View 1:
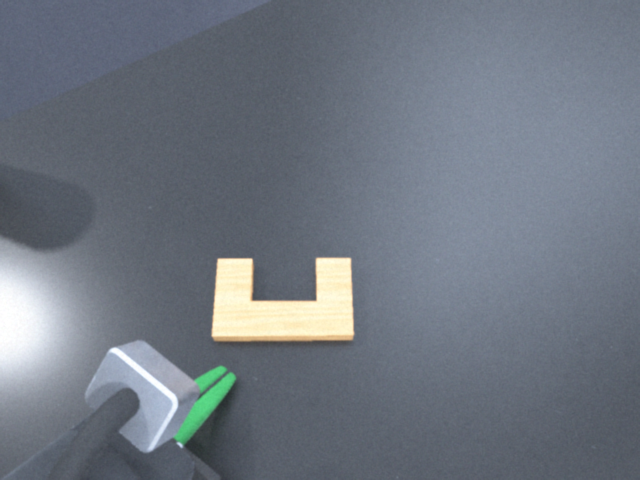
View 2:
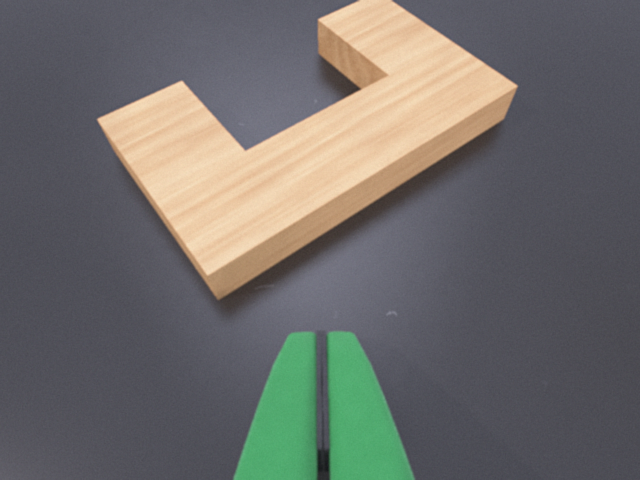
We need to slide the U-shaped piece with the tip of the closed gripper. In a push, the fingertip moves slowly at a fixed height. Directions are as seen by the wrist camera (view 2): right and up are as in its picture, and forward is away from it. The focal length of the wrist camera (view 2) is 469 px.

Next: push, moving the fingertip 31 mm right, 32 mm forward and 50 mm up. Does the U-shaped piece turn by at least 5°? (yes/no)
yes

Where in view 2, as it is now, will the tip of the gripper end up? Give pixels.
(436, 131)

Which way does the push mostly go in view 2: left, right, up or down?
up

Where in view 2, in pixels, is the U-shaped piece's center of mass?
(323, 128)
